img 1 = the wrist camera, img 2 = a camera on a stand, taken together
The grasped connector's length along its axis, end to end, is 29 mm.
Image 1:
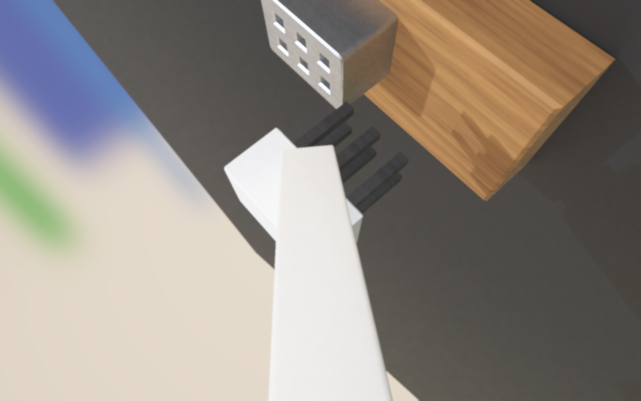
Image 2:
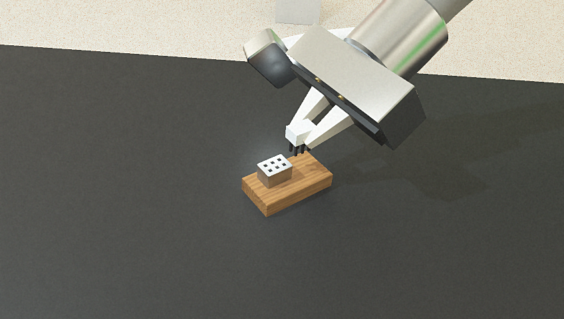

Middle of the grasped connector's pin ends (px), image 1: (374, 141)
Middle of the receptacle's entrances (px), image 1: (301, 53)
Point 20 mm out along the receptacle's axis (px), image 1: (235, 100)
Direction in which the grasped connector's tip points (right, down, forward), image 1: [0.75, -0.62, 0.22]
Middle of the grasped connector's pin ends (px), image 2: (299, 150)
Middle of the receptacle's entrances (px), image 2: (275, 164)
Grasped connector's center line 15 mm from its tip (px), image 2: (301, 138)
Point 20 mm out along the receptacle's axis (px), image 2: (276, 148)
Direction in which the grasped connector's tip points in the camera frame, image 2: [-0.06, 0.75, 0.66]
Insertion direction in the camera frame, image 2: [-0.06, 0.75, 0.66]
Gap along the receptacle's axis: 4 mm
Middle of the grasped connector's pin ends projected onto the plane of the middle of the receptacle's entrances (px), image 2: (299, 153)
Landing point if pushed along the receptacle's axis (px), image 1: (388, 130)

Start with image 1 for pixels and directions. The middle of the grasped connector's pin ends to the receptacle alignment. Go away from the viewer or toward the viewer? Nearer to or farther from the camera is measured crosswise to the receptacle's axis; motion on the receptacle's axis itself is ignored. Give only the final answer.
Away

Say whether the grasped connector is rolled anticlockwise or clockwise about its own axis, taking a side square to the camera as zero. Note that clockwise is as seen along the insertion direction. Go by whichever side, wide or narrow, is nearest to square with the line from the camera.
Anticlockwise
